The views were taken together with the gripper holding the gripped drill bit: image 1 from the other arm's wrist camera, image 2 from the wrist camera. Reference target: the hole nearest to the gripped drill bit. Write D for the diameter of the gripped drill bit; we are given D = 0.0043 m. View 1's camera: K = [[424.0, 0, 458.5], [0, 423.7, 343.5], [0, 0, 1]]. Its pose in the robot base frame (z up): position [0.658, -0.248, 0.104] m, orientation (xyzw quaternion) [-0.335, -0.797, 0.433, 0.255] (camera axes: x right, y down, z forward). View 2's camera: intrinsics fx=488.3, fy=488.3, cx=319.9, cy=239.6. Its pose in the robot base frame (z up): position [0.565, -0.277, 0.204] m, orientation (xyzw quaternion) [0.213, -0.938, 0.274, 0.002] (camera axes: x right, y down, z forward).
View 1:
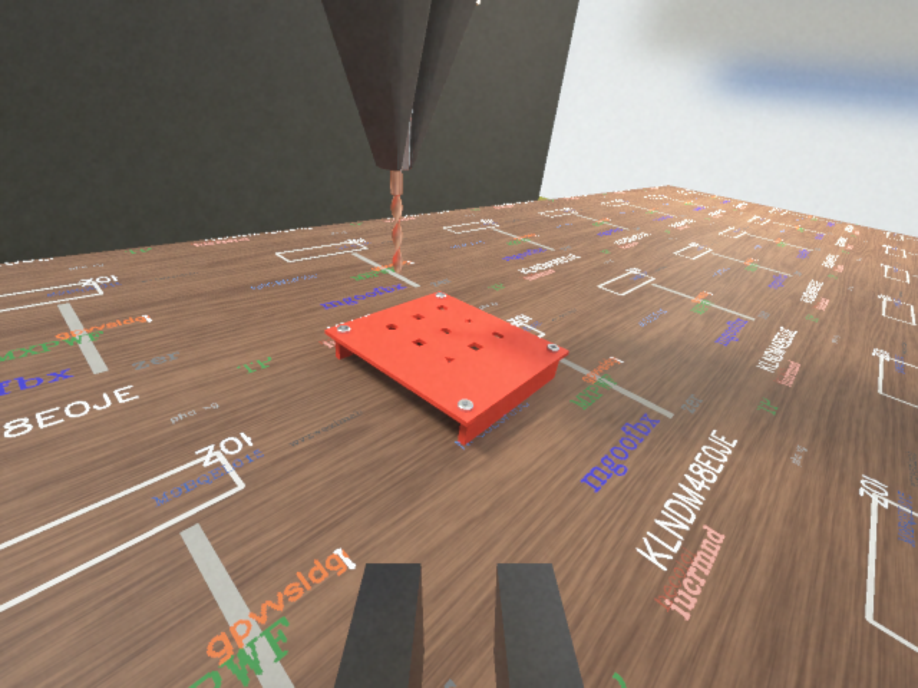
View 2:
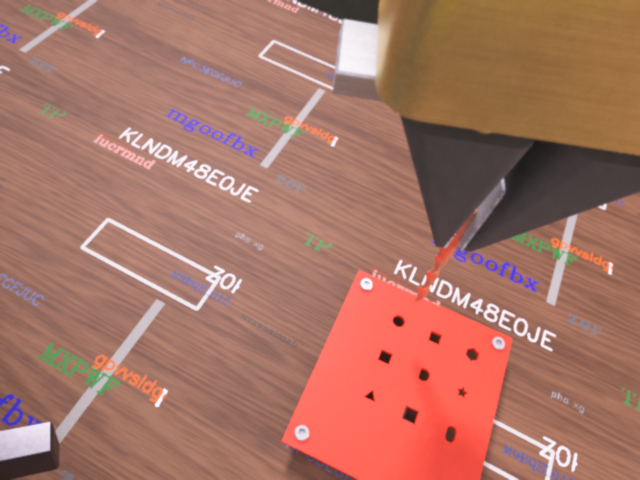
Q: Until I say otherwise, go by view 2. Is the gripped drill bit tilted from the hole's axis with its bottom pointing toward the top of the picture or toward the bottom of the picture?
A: down
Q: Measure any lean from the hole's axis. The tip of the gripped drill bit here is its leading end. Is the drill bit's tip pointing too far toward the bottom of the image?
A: Yes
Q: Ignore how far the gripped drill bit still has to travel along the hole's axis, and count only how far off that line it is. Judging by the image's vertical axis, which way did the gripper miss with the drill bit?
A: Down
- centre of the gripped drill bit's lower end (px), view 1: [397, 271]
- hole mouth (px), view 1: [391, 326]
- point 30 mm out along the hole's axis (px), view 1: [394, 262]
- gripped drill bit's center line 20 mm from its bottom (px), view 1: [396, 222]
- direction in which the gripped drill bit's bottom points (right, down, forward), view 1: [-0.06, 0.87, 0.49]
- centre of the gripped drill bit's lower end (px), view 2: [418, 298]
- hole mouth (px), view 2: [398, 321]
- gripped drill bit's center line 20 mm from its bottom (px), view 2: [434, 271]
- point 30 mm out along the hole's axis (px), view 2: [419, 291]
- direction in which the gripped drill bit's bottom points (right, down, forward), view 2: [-0.11, 0.56, 0.82]
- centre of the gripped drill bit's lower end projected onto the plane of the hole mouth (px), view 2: [400, 323]
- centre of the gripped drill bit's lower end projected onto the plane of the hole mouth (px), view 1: [394, 326]
